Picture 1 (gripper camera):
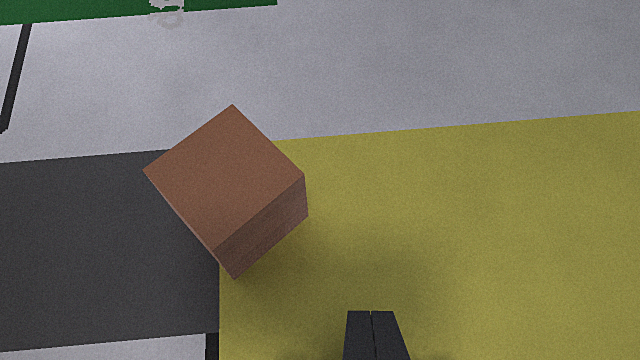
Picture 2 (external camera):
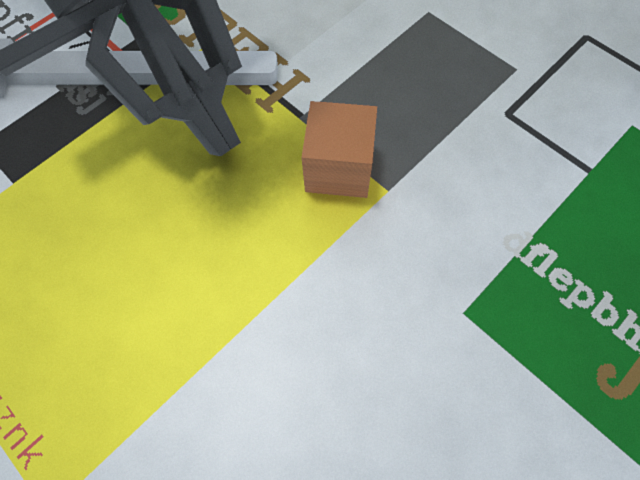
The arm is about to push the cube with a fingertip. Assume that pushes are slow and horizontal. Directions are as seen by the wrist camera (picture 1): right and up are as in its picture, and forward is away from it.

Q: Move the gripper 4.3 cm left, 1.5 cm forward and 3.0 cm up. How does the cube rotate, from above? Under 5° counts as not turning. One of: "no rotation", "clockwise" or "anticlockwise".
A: clockwise

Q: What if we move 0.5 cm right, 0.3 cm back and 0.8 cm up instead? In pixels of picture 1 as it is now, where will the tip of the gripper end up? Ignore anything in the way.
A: (391, 319)

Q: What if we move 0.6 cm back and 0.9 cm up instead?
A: (371, 316)

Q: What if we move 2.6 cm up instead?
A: (368, 244)

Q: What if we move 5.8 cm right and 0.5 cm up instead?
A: (595, 328)
